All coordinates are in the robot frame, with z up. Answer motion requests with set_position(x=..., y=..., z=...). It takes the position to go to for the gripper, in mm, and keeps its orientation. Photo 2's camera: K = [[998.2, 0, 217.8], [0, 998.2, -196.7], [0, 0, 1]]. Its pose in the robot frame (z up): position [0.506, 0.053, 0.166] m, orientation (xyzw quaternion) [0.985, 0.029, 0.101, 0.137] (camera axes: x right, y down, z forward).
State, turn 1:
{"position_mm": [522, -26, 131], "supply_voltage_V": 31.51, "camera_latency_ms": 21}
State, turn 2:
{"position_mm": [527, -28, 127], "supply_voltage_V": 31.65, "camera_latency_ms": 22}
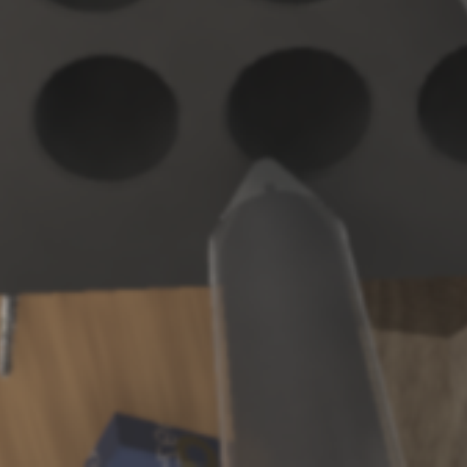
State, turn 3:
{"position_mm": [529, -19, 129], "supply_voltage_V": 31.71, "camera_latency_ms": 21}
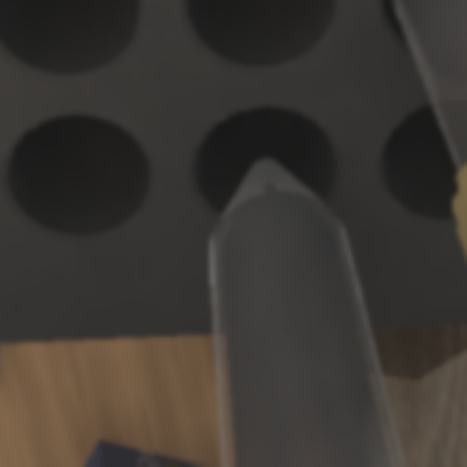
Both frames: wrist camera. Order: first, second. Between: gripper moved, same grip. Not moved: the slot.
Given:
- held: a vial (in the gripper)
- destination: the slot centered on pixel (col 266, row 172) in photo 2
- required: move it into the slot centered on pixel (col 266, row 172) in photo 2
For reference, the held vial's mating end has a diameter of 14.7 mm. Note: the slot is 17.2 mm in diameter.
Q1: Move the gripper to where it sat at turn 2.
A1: set_position(x=527, y=-28, z=127)

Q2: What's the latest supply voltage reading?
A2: 31.71 V
